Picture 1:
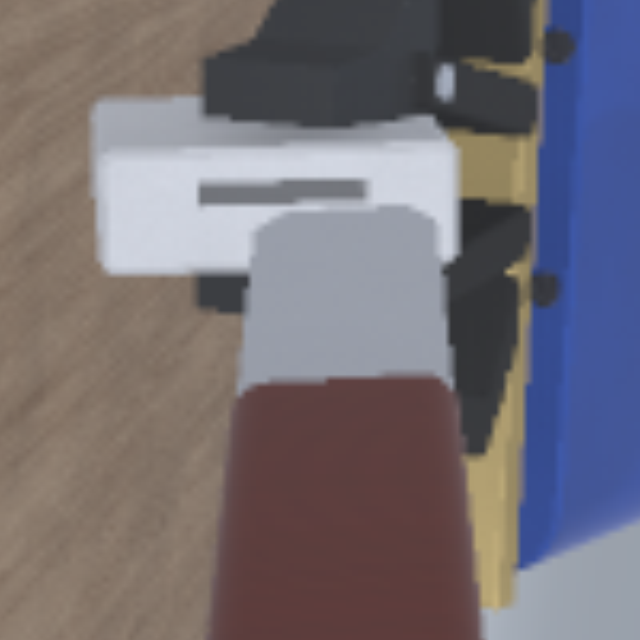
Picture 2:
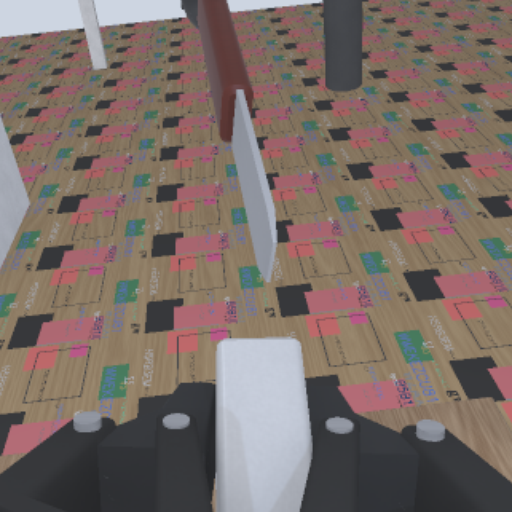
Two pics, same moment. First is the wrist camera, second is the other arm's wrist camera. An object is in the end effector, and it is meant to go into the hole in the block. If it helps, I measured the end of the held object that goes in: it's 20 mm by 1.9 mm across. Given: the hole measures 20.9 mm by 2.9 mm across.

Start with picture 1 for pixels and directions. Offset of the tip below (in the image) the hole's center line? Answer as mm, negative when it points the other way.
-3.7
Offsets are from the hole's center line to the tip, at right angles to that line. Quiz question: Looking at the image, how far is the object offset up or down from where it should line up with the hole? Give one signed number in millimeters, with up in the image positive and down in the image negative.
+3.7 mm
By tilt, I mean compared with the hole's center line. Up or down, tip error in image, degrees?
Up 5.2°
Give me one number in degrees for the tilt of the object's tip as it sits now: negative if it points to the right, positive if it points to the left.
-6.2°
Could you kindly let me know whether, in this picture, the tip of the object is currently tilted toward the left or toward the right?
The tip is tilted toward the right.
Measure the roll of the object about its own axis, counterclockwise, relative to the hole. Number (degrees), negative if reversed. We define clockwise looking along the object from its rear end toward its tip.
3.0
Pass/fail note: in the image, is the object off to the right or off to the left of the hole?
Off to the right
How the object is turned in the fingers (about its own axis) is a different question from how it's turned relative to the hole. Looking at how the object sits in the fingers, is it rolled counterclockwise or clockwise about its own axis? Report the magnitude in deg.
3.4 degrees counterclockwise
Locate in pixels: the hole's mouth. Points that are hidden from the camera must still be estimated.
(283, 192)
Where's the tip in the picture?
(345, 212)
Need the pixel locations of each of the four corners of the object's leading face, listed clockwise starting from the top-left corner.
(285, 211), (405, 204), (405, 213), (286, 219)
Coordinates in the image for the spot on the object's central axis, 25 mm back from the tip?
(345, 283)
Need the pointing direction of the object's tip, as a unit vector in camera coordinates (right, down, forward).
[0.00, -0.37, 0.93]
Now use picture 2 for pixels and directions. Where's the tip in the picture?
(271, 263)
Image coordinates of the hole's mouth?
(262, 388)
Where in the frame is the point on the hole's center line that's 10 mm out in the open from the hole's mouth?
(260, 347)
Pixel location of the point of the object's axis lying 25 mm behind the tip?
(255, 197)
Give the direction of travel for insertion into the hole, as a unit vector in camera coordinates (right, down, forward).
[0.04, 0.80, -0.60]
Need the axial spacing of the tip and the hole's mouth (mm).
30.8
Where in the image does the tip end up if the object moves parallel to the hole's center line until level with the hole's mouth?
(281, 378)
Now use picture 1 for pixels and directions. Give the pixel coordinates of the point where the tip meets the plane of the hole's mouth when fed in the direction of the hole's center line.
(318, 161)
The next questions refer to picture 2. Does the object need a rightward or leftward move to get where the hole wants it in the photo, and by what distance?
Leftward, 4.2 mm
